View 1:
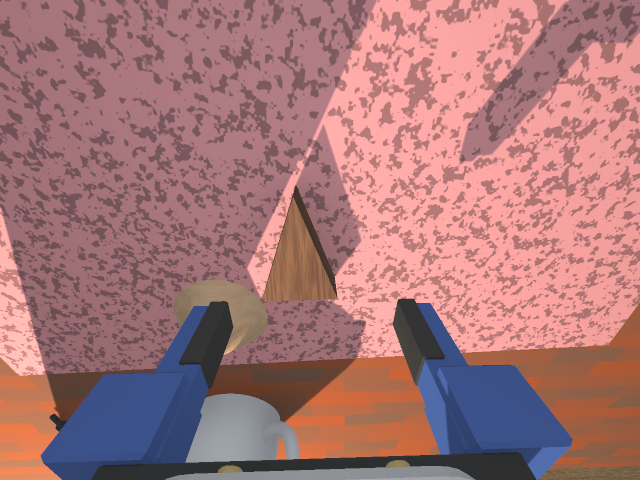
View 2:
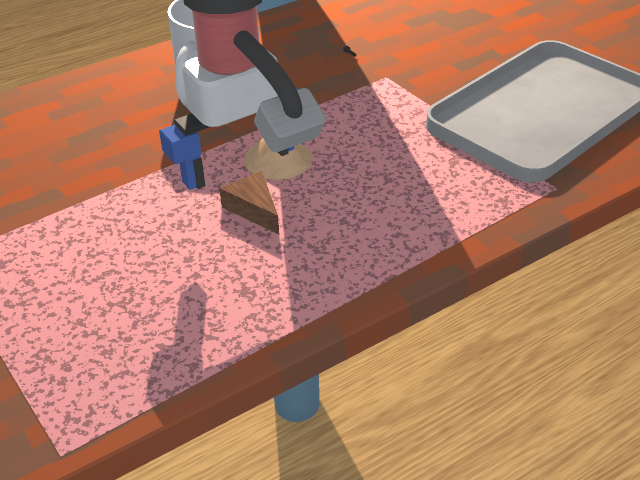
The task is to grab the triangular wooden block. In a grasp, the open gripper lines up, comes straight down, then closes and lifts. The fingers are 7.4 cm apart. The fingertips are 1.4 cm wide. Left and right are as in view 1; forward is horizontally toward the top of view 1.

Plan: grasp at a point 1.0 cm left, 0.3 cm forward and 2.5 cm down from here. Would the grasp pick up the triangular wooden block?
No
